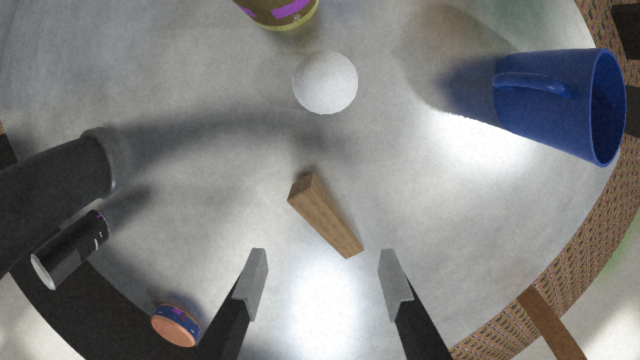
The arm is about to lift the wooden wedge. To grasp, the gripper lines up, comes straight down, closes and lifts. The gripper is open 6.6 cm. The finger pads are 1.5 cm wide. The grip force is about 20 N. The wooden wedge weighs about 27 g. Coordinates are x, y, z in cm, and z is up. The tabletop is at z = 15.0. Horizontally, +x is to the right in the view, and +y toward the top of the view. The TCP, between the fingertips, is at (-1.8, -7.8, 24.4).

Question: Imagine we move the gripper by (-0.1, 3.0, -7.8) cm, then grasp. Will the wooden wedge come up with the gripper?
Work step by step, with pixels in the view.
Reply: Open fingertips: (283, 170) and (362, 170)
Their height above the table: 1.7 cm
Way in: clear.
The fingers overlap it by 1.8 cm from their tips.
They only catch its edge, so the first finger pushes it aside.
Answer: No

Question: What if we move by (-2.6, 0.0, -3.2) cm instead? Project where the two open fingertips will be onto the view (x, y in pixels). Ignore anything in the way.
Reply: (242, 229) and (333, 232)

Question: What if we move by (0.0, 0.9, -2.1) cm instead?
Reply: (272, 229) and (374, 229)

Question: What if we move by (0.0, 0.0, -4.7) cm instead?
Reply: (279, 221) and (366, 221)

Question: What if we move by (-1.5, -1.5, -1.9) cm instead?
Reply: (255, 258) and (349, 260)
